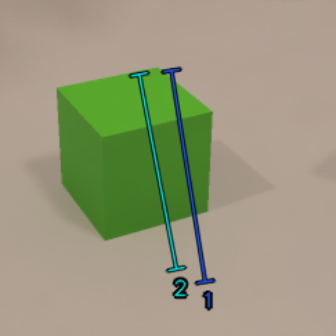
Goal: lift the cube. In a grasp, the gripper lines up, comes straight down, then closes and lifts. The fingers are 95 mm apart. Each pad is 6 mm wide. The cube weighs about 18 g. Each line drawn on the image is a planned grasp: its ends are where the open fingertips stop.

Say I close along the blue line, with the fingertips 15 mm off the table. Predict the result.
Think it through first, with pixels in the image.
Open fingertips: (171, 70) and (205, 281)
Way in: clear.
The fingers overlap it by 13 mm from their tips.
Width at the pads: 29 mm
Once gripped, the pads press on it about 10° from head-on.
Weight: about 18 g
Center of mass: (132, 150), 12 mm horizontally from the middle of where it's gripped
The pads can hold that.
Answer: It's held firmly, and lifts cleanly.
